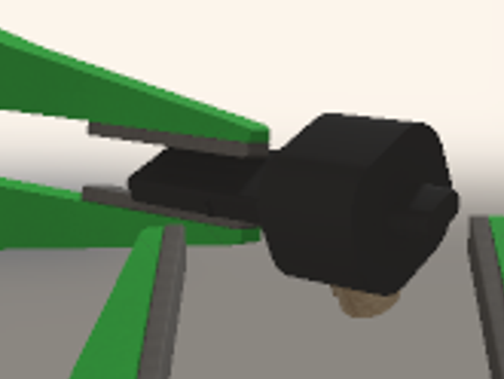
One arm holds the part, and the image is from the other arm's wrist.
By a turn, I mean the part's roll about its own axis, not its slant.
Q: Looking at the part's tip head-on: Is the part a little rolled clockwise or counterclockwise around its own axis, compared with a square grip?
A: Counterclockwise

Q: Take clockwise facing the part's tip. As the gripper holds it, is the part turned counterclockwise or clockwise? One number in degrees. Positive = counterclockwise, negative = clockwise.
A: 31

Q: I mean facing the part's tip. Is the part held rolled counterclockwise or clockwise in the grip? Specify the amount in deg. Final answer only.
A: Counterclockwise, 31°

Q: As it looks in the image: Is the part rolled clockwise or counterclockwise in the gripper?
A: Counterclockwise

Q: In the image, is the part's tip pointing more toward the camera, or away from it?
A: Toward
